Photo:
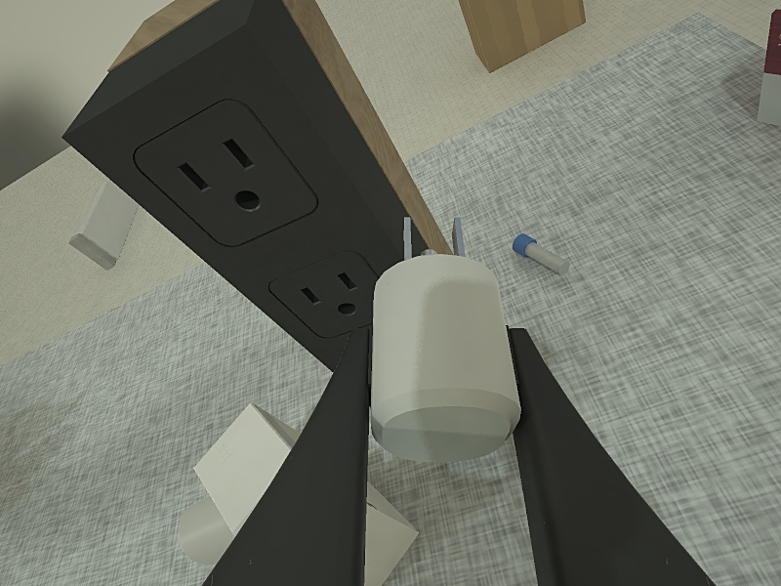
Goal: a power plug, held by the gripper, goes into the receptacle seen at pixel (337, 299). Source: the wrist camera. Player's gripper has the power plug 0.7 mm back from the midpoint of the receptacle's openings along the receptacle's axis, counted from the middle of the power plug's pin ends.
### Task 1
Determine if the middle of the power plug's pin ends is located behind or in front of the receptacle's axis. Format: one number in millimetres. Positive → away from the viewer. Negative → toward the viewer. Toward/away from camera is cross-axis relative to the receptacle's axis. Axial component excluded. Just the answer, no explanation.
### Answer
-22
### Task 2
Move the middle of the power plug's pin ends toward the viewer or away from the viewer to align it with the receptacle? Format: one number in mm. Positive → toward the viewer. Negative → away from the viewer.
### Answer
-22
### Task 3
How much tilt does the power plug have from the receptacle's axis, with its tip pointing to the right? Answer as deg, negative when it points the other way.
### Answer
4
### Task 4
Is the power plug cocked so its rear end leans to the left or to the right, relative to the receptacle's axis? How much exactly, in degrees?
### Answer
Left, 4°
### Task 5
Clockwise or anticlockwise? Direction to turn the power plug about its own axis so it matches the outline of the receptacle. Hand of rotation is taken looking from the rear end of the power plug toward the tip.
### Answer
Anticlockwise
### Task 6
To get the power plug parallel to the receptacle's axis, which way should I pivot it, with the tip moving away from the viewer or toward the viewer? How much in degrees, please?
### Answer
Away, 3°
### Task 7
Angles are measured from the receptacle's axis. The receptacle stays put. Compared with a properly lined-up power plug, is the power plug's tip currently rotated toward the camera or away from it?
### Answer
The tip is rotated 3° toward the camera.
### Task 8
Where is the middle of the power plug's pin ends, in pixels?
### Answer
(430, 239)
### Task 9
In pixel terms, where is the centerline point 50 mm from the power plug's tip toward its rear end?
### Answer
(442, 416)
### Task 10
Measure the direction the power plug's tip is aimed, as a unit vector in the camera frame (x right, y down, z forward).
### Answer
[0.00, -0.79, 0.61]
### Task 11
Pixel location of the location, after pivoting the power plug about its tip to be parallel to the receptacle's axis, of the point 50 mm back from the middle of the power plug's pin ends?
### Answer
(461, 409)
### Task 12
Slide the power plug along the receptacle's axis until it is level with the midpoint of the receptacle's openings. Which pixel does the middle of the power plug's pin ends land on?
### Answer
(429, 237)
